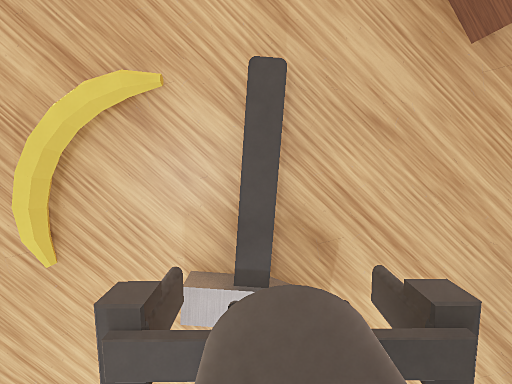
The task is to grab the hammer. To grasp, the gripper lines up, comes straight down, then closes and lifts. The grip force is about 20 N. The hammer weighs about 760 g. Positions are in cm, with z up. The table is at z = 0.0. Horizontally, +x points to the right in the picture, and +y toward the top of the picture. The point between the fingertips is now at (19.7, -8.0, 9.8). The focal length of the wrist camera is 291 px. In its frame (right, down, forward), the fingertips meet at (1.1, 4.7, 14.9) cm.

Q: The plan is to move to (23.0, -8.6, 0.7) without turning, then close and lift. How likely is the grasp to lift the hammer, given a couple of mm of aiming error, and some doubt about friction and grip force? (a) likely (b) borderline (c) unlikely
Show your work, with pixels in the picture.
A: Open fingertips: (252, 243) and (368, 242)
Their height above the table: 0.7 cm
Way in: a finger hits the hammer at (249, 240).
Answer: c

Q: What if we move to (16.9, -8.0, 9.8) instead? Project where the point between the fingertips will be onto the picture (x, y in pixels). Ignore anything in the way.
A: (224, 284)

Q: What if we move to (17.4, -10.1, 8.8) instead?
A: (234, 313)
